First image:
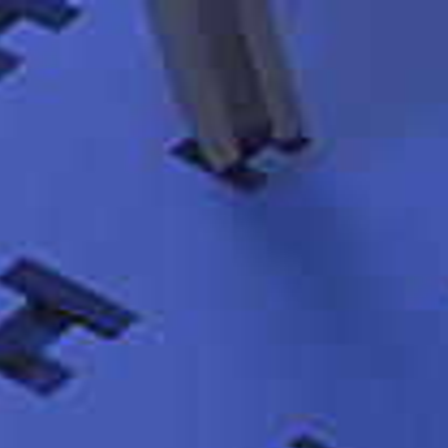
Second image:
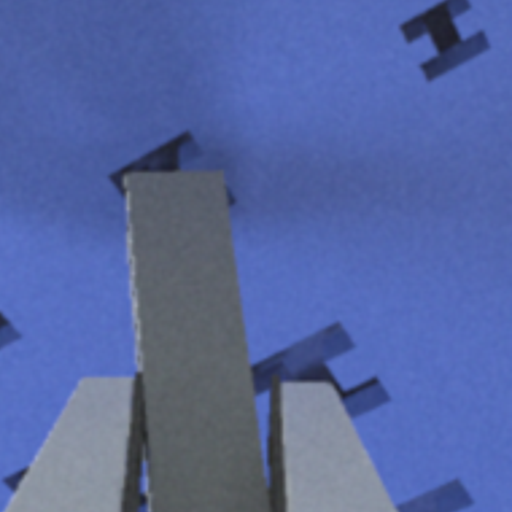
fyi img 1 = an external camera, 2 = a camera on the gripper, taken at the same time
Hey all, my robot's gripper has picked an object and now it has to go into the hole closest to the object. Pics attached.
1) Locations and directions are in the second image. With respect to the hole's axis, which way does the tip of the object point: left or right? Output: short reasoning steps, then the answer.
Tip at [173, 207]
30 mm back along its center line: [192, 379]
If it were straight, that would be at [178, 336]
The difference has a component of 12.2 px right
At about 8.12 px/mm, that's 12.2 / 8.12 = 1.5 mm
Its tail end leans asin(1.5 / 30) = 3° that way, so its tip points left
Final answer: Left

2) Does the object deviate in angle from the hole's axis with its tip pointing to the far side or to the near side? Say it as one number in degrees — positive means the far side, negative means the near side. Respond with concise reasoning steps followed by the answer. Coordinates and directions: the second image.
If it were straight, the object would be seen about 31° from end-on
It's seen about 45° from end-on
Its tail end leans 45 - 31 = 14° to the far side, so its tip points to the near side
Final answer: -14

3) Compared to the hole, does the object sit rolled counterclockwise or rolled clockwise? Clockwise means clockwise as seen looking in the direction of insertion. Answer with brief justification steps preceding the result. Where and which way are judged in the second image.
Across its tip, its midline runs from [126, 208] to [220, 205]
Matched to the hole, that would run from [134, 226] to [214, 187]
So it's rolled about 33° clockwise
Final answer: Clockwise
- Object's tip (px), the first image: [241, 116]
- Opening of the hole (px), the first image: [241, 146]
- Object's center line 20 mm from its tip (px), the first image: [207, 7]
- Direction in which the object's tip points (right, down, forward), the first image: [0.19, 0.49, 0.85]
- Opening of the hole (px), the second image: [173, 189]
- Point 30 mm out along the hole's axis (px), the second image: [178, 313]
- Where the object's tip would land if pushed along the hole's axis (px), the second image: [173, 189]
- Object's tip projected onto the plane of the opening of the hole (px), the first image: [241, 146]
